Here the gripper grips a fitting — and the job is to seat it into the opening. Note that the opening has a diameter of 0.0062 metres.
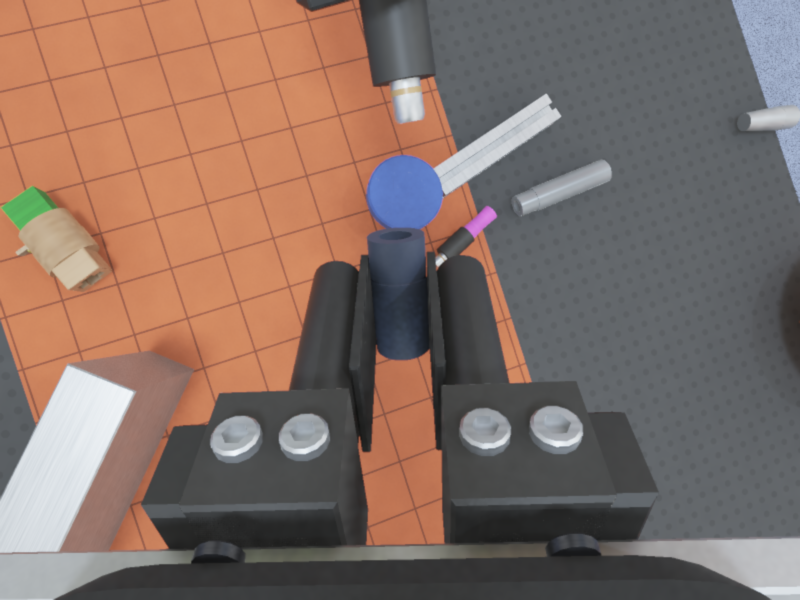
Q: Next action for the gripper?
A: Swing the fitting's rear end 5° right and 6° toward the camera, pivoting on its tip. Move the fitting 4.0 mm left and 2.1 mm toward the camera. Then guide it straight in.
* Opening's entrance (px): (395, 235)
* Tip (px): (410, 121)
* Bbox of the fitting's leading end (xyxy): [397, 119, 423, 123]
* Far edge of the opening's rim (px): (395, 230)
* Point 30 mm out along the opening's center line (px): (382, 58)
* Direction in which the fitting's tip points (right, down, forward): [0.16, 0.94, 0.30]
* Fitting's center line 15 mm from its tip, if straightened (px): (405, 25)
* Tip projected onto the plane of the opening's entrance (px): (416, 230)
